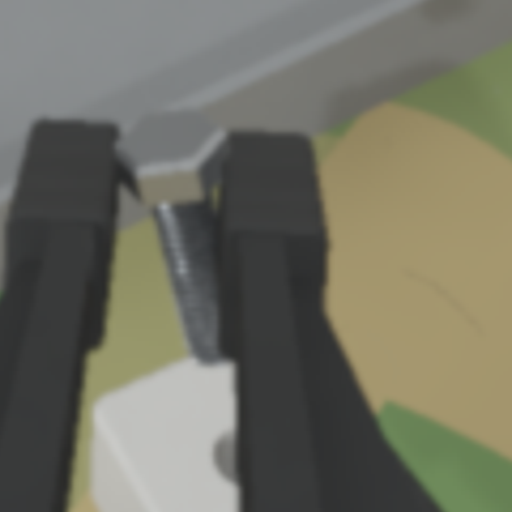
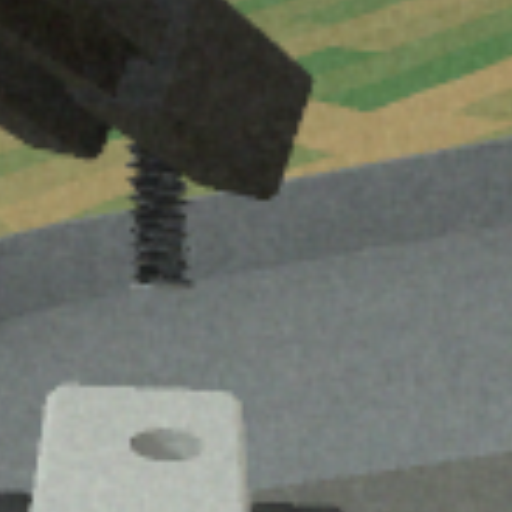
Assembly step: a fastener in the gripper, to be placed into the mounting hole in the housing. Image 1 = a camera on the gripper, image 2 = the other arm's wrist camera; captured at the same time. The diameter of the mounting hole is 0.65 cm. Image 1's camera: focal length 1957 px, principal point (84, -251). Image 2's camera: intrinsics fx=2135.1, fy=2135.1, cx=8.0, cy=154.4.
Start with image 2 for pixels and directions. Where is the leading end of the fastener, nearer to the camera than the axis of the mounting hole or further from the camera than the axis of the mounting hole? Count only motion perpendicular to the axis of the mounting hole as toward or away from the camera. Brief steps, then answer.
Image 2: tip at (160, 289), mounting hole at (166, 445)
Image 1: tip at (217, 348), mounting hole at (245, 456)
Let g be the gap along the axis, d the offset away from image 2's camera, and s the offset to the right in image 2
s ≈ -1.0 mm
In image 2 it looks 13.4 mm out along the axis: 0.9 g + 0.43 d = 13.4
In image 1 it looks -3.7 mm across the axis (right is positive): -0.59 d + 0.81 s = -3.7
Solving: g = 12.5 mm, d = 4.9 mm
Answer: further

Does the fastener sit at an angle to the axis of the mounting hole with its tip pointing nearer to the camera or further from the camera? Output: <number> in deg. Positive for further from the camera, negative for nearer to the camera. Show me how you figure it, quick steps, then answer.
If it were straight, the fastener would be seen about 69° from end-on
It's seen about 89° from end-on
Its back end leans 89 - 69 = 20° further from the camera, so its tip points nearer to the camera
Answer: -20

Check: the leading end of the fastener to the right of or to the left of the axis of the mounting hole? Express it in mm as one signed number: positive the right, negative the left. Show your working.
Tip at (160, 289), mounting hole at (166, 445)
Gap along the axis ≈ 12.4 mm
Pushed straight in, it lands at (156, 420)
Its miss has a component of 11.7 px to the left
Scale that way ≈ 11.43 px/mm
Offset = 11.7 / 11.43 = 1.0 mm
Answer: -1.0

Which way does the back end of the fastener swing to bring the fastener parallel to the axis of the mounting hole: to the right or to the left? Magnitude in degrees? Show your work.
Tip at (160, 289)
10 mm back along its center line: (158, 175)
If it were straight, that would be at (164, 181)
The difference has a component of 6.9 px to the left
At about 11.6 px/mm, that's 6.9 / 11.6 = 0.6 mm
Its back end leans asin(0.6 / 10) = 3° that way, so its tip points to the right
Answer: right, 3°

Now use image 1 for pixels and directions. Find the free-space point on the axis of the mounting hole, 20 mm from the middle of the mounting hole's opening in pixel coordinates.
(257, 338)

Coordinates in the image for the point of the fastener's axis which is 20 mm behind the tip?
(176, 175)

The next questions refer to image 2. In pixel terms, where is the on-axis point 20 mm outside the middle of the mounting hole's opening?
(175, 227)

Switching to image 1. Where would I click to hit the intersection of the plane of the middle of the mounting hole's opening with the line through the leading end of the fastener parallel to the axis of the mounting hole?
(211, 419)
